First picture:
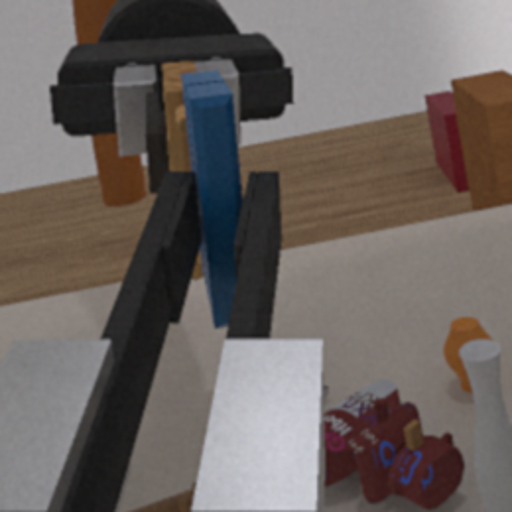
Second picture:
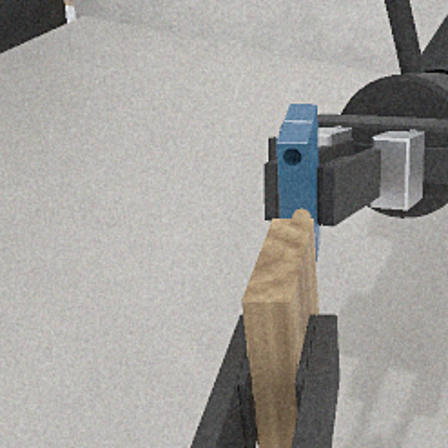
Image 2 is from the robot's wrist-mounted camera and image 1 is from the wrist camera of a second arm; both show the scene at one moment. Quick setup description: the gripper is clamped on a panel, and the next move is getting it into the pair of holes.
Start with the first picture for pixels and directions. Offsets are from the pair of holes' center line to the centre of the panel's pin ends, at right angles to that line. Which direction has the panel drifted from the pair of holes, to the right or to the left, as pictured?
It has drifted to the left.

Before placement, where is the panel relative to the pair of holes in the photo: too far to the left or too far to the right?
It's too far to the left.

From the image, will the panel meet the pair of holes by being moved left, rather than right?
No

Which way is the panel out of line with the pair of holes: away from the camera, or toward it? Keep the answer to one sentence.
It is out of line away from the camera.

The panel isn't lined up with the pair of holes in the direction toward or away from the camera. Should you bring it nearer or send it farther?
Nearer

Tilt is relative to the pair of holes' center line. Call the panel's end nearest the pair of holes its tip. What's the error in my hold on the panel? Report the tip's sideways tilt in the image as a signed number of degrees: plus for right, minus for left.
-2°

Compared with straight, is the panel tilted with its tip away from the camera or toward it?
It's tilted with its tip away from the camera.

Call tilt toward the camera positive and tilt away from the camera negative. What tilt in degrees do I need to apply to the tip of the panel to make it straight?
+3°

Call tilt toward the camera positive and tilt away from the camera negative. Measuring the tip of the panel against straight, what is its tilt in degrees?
-3°
